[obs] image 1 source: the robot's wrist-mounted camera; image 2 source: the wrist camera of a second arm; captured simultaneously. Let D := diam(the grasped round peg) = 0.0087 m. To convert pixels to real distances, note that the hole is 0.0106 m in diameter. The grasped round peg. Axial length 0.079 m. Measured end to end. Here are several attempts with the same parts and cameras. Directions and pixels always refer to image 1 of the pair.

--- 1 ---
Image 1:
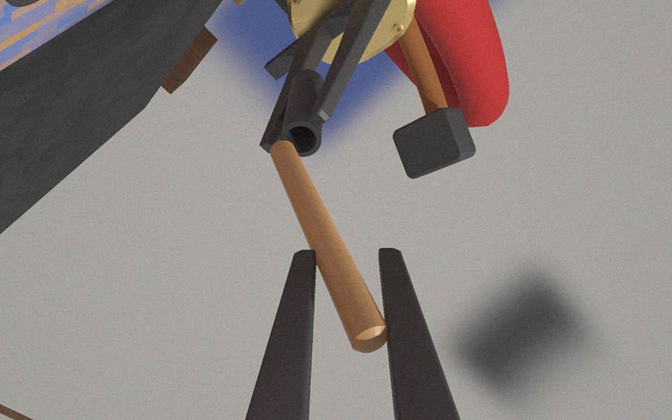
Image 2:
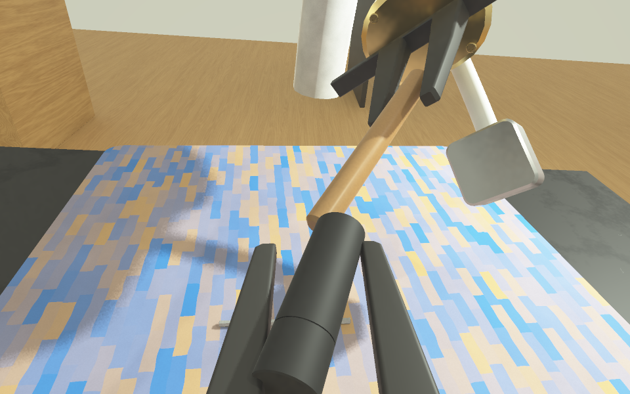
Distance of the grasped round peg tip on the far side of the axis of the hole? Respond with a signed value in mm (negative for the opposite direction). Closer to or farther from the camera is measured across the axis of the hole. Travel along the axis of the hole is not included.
5
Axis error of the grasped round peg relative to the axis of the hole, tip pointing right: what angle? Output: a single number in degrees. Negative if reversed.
-19
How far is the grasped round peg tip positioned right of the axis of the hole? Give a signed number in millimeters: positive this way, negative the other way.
-6
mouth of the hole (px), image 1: (301, 139)
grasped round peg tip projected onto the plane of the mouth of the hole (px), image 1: (281, 147)

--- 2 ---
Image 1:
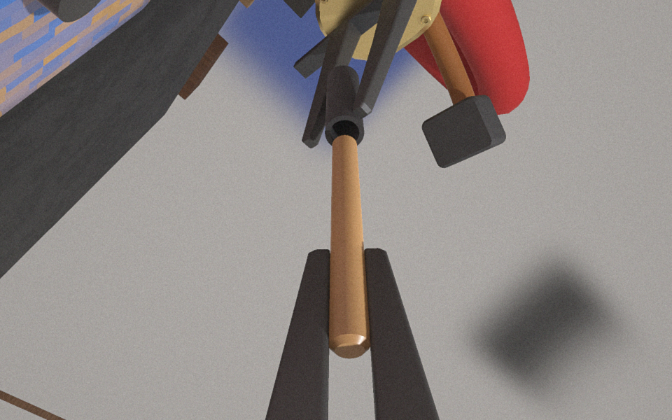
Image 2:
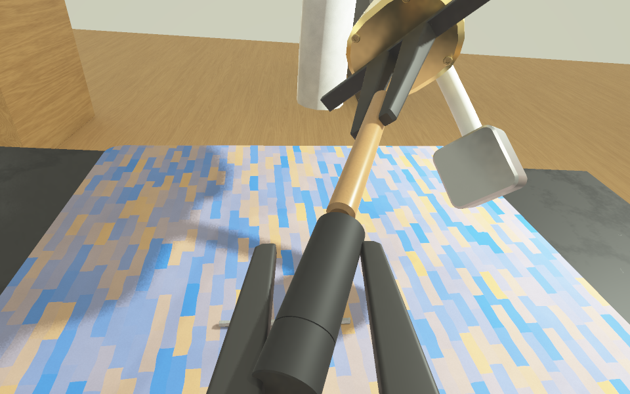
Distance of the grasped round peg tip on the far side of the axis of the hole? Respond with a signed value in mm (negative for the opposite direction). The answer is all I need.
2
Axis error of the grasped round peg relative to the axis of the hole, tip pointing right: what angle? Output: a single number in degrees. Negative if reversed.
0
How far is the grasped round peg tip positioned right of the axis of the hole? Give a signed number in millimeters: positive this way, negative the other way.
0
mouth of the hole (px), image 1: (344, 133)
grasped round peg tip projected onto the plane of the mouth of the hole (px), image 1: (344, 137)

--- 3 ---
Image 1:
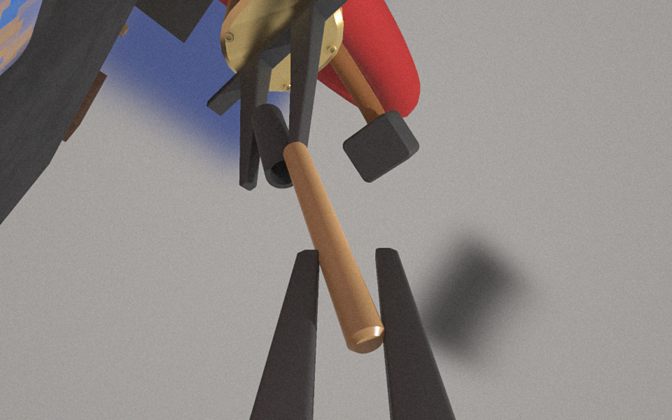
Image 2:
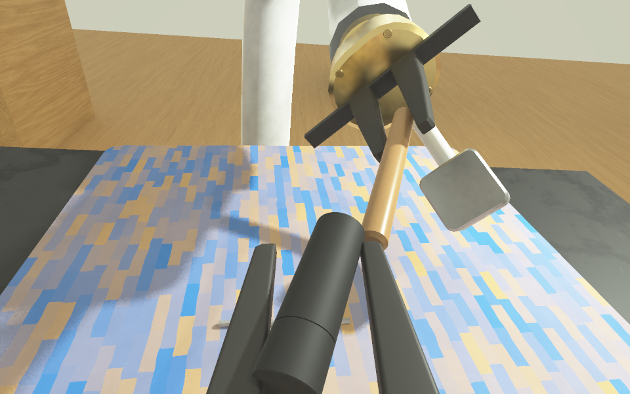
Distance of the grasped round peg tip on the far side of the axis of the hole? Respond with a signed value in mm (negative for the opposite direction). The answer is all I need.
-8
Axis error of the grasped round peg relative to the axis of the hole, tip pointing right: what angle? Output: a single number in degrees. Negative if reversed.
0
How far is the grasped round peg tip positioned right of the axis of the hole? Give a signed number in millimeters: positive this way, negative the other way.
6
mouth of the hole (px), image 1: (284, 172)
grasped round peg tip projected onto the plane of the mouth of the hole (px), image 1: (294, 150)
